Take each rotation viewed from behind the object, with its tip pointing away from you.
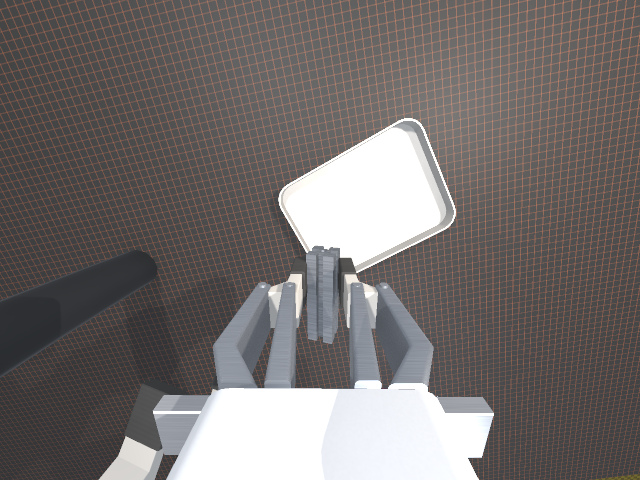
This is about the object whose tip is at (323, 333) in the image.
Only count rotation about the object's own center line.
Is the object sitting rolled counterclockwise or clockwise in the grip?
clockwise

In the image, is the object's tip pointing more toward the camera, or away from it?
away
